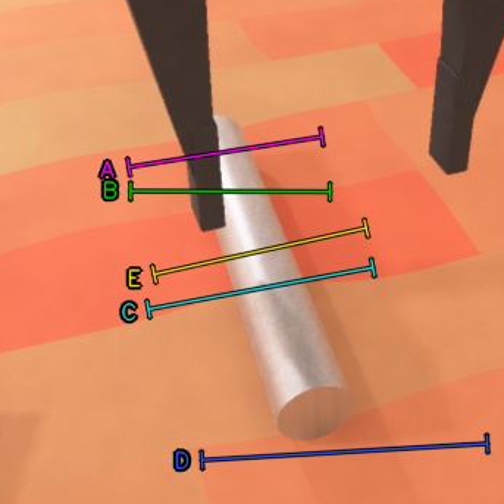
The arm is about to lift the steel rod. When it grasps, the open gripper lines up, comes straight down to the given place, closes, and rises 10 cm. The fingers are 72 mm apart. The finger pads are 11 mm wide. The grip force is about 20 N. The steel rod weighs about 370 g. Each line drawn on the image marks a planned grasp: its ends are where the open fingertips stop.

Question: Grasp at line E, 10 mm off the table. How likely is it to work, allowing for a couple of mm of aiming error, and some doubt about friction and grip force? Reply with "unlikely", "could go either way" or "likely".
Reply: likely
